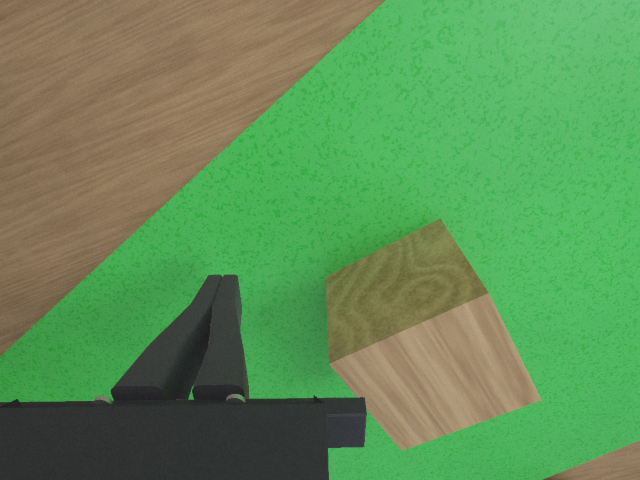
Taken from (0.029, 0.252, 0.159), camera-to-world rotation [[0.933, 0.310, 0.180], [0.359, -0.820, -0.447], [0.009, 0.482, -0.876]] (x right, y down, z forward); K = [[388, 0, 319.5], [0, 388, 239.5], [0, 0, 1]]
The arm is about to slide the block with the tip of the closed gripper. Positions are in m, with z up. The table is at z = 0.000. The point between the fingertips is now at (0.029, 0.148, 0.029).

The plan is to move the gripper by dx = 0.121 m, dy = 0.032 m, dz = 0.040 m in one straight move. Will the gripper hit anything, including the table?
Yes

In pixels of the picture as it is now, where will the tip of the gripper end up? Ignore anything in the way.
(570, 393)
